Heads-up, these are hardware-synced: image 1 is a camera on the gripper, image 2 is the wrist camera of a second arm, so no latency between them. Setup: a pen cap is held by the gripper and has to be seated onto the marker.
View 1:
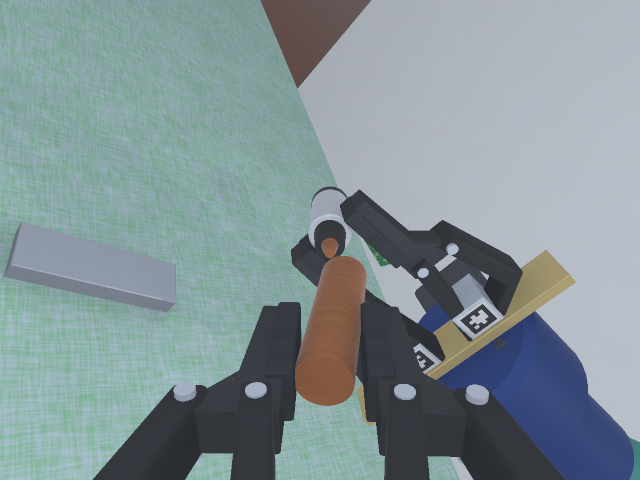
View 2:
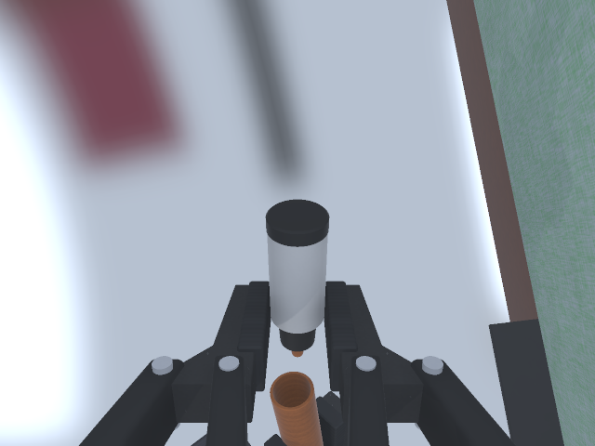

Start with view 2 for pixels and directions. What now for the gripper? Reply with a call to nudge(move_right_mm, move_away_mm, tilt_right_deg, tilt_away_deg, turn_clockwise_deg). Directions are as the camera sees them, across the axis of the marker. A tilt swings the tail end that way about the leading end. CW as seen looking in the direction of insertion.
nudge(2.0, 5.1, -7, -3, 0)
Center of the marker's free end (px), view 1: (329, 253)
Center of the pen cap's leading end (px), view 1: (344, 275)
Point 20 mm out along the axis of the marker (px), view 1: (329, 279)
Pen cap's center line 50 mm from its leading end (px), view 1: (324, 376)
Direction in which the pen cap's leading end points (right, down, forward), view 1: [0.14, -0.43, 0.89]
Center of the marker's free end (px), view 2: (297, 352)
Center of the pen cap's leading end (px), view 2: (291, 389)
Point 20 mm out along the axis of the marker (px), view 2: (297, 390)
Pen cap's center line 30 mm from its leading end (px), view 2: (301, 437)
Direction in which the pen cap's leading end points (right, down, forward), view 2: [-0.12, -0.80, -0.58]
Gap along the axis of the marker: 12.6 mm
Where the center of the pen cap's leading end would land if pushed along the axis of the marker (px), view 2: (291, 365)
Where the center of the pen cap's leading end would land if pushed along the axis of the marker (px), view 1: (343, 259)
